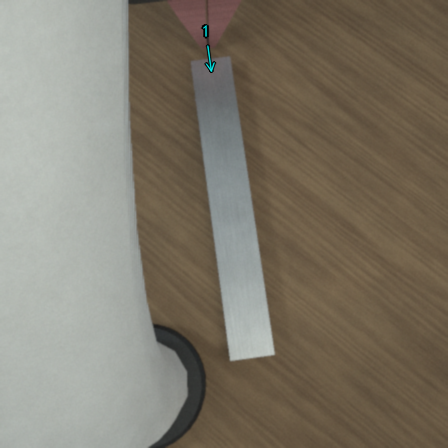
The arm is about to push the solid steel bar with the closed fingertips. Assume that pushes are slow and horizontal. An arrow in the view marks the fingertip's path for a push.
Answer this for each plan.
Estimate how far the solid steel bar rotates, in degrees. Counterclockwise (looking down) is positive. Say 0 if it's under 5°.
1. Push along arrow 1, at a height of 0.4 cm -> 0
